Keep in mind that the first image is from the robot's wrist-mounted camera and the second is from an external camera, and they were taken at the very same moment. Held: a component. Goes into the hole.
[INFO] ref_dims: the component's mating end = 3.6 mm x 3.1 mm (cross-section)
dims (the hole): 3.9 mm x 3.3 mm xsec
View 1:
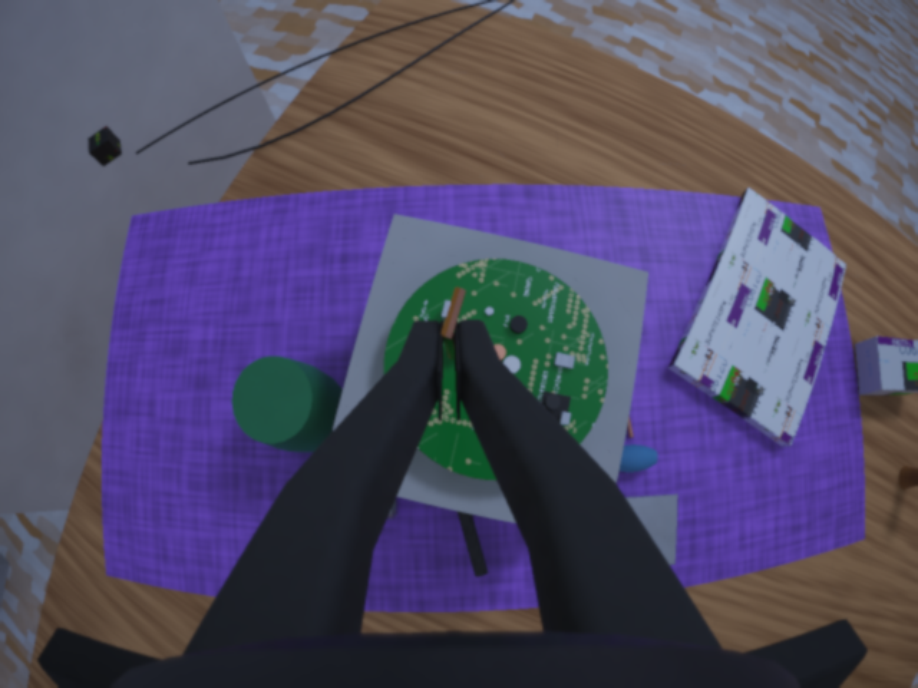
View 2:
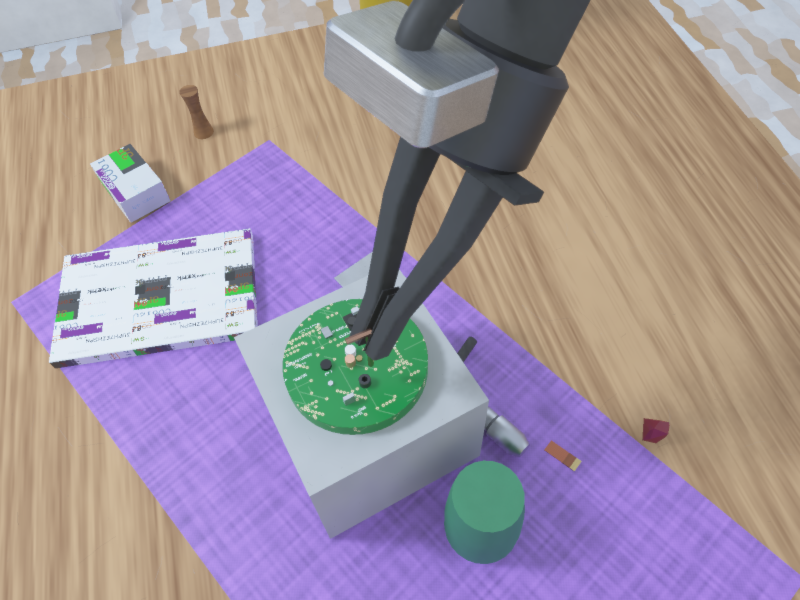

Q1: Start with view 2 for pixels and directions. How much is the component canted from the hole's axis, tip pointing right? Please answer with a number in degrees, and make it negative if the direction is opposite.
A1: -2

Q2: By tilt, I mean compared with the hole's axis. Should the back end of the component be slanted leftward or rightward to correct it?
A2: It should be slanted leftward.

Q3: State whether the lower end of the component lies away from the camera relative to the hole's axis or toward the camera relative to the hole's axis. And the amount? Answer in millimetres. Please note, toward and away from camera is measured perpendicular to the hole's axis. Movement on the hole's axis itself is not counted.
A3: away, 2.1 mm

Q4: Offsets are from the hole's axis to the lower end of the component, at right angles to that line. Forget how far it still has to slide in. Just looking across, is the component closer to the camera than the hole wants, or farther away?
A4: farther away

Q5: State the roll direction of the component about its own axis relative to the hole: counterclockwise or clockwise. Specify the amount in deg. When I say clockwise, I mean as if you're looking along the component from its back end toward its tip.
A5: Unclear from this view: somewhere between 16° clockwise and 20° counterclockwise. A closer look or another angle would help.

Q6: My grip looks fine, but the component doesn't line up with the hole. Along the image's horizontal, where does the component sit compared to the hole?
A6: To the right of it.

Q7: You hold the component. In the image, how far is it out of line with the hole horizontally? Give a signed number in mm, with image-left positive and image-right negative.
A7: -5.1 mm
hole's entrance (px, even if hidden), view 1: (455, 347)
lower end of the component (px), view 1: (452, 355)
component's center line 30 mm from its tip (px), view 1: (448, 336)
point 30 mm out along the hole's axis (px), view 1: (454, 327)
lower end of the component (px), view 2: (371, 364)
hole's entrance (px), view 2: (364, 378)
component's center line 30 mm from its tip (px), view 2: (368, 338)
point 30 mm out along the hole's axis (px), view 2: (360, 354)
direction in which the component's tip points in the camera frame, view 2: [0.01, 0.54, 0.84]
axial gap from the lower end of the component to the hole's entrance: 12.0 mm
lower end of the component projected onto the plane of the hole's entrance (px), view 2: (372, 374)
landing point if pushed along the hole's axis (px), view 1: (452, 361)
